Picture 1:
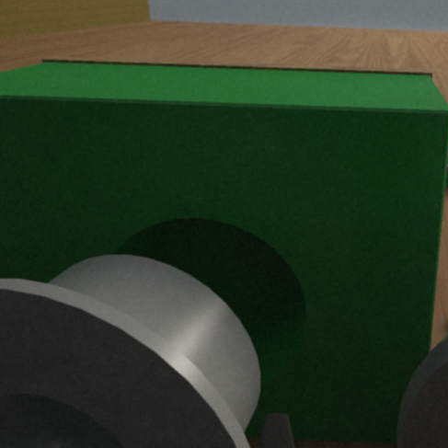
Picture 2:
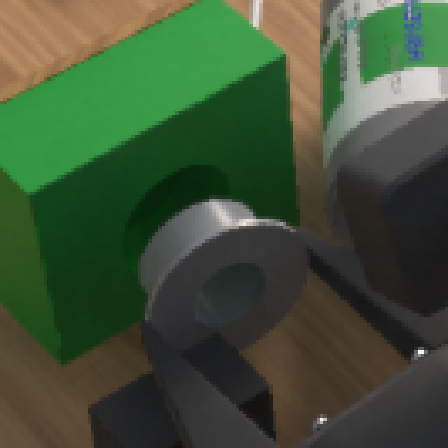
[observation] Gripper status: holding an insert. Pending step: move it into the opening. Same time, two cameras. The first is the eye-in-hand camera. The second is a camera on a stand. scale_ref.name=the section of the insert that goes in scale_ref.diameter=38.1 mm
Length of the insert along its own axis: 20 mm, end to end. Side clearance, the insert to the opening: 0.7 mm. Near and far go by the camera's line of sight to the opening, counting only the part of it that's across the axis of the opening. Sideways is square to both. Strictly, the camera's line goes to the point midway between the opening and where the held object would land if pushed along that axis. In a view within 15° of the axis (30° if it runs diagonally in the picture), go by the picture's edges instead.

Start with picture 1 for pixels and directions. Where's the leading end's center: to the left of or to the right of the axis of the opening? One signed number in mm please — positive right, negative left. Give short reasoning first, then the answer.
Leading end at (147, 360), opening at (204, 311)
Gap along the axis ≈ 16.4 mm
Pushed straight in, it lands at (183, 300)
Its miss has a component of 23.4 px left
Scale that way ≈ 5.3 px/mm
Offset = 23.4 / 5.3 = 4.4 mm
Final answer: -4.4
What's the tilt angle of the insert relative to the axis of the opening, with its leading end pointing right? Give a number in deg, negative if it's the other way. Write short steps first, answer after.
Leading end at (147, 360)
10 mm back along its center line: (106, 408)
If it were straight, that would be at (117, 409)
The difference has a component of 10.0 px left
At about 7.26 px/mm, that's 10.0 / 7.26 = 1.4 mm
Its back end leans asin(1.4 / 10) = 8° that way, so its leading end points right
Final answer: 8
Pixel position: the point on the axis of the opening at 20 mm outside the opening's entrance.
(163, 388)
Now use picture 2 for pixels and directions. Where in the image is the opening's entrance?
(177, 220)
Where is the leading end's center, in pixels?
(198, 251)
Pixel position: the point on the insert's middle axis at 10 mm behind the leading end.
(214, 273)
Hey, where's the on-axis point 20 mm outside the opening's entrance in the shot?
(217, 257)
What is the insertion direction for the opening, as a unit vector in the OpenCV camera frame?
[-0.67, -0.52, 0.53]
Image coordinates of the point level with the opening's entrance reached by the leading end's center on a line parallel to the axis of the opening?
(166, 221)
